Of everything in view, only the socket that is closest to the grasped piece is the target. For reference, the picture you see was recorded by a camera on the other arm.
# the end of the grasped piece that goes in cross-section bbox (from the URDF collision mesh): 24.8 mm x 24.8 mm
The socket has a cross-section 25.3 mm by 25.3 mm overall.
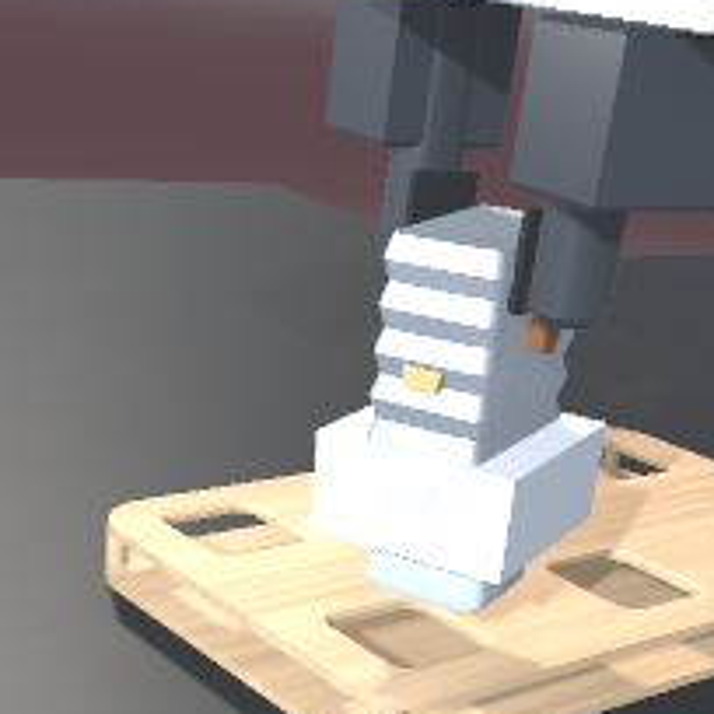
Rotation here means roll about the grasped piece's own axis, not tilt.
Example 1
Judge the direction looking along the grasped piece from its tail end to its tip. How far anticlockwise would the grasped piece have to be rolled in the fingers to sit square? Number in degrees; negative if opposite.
-30.0

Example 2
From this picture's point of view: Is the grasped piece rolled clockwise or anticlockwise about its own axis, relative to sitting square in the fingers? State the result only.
anticlockwise

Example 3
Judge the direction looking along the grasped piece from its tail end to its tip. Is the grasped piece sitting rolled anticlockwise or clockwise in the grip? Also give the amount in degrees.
30.0° anticlockwise

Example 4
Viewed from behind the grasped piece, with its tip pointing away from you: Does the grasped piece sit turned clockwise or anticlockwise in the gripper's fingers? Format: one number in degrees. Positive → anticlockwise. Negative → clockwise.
30.0
